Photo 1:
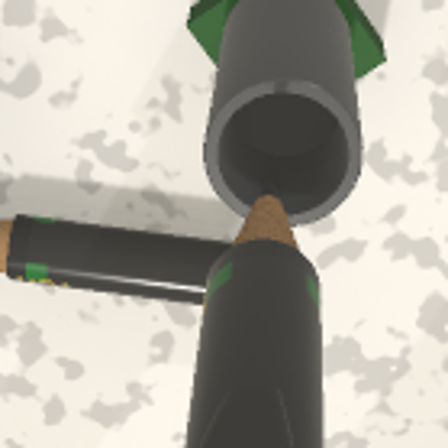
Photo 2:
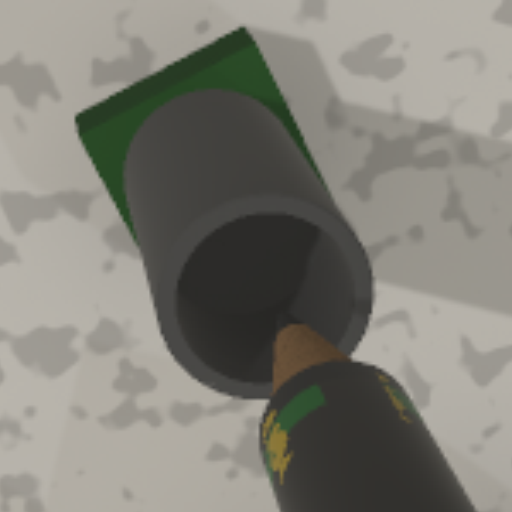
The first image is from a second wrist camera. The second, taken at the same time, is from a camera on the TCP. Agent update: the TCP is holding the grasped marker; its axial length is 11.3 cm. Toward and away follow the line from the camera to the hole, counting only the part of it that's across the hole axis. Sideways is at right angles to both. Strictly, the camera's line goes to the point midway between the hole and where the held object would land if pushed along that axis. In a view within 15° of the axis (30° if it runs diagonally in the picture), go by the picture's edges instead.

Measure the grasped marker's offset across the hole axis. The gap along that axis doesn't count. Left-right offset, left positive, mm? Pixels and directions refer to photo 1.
2.4 mm

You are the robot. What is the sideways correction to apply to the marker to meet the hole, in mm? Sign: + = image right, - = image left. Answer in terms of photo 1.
+2.4 mm
